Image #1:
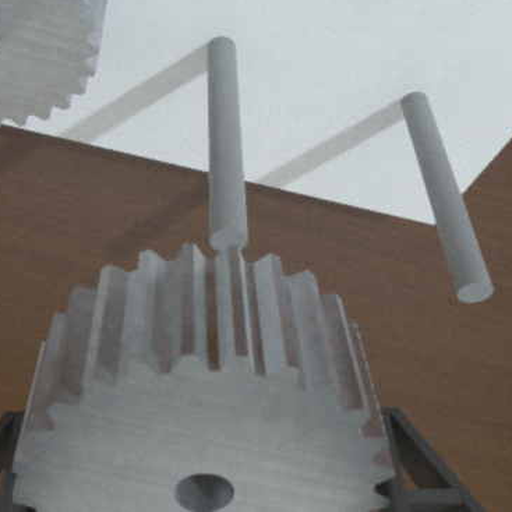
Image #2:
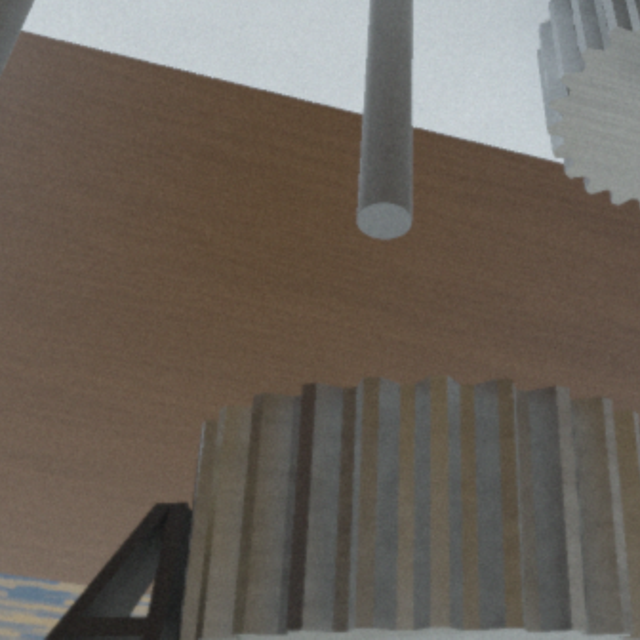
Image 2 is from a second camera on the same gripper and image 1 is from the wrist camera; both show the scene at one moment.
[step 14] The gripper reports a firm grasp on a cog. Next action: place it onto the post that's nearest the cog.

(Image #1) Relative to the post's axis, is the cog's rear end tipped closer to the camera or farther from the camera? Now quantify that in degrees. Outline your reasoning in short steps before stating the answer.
If it were straight, the cog would be seen about 62° from end-on
It's seen about 47° from end-on
Its rear end leans 62 - 47 = 15° closer to the camera, so its leading end points farther from the camera
Final answer: 15 deg closer
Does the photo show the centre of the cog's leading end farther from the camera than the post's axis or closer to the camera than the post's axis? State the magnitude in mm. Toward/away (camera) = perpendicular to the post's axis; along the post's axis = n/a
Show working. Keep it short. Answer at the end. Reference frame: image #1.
Image #1: leading end at [202, 371], post at [228, 240]
Image #2: leading end at [425, 442], post at [384, 221]
Let g be the gap along the axis, d the offset away from image #1's camera, and s the offset to the right in image #1
s ≈ -5.0 mm
In image #1 it looks 19.8 mm out along the axis: 0.79 g + 0.61 d + 0.01 s = 19.8
In image #2 it looks 24.6 mm out along the axis: 0.76 g - 0.65 d + 0.05 s = 24.6
Solving: g = 28.7 mm, d = -4.7 mm
Final answer: 4.7 mm closer
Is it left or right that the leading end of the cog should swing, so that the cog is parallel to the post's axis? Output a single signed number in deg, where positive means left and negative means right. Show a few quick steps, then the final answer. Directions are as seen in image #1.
Leading end at [202, 371]
20 mm back along its center line: [203, 488]
If it were straight, that would be at [202, 508]
The difference has a component of 2.1 px right
At about 7.52 px/mm, that's 2.1 / 7.52 = 0.3 mm
Its rear end leans asin(0.3 / 20) = 1° that way, so its leading end points left
Final answer: -1
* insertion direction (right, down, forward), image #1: [-0.02, -0.69, 0.72]
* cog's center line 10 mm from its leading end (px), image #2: [424, 537]
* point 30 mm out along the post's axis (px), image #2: [377, 432]
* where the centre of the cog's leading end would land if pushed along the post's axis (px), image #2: [424, 243]
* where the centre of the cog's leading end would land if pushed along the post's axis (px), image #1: [201, 225]
